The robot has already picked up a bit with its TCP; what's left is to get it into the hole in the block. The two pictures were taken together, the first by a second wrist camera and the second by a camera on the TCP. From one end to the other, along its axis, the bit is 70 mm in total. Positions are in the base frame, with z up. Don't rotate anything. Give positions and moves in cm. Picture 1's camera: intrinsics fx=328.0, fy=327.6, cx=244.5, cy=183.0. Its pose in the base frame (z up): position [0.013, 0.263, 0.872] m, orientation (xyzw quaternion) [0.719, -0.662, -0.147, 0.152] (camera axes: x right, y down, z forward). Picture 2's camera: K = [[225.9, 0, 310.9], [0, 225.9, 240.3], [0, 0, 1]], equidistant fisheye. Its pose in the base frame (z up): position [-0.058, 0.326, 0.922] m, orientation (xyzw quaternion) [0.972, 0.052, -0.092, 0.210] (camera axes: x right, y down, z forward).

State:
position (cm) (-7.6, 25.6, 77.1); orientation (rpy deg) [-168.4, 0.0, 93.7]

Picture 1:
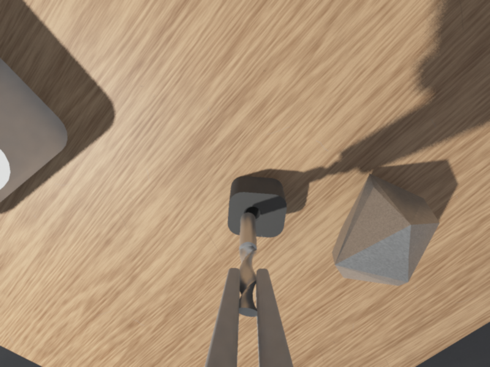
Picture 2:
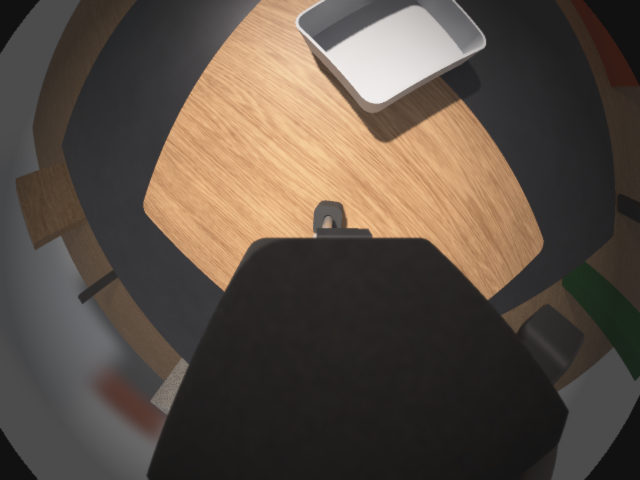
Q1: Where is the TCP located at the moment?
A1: (-7.6, 25.6, 77.1)
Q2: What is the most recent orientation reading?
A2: [-168.4, 0.0, 93.7]
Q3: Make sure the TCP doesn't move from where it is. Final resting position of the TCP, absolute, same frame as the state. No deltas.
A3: (-7.6, 25.6, 77.1)
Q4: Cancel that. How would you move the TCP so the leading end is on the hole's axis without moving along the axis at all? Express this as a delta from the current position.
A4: (-0.1, -0.3, 0.0)
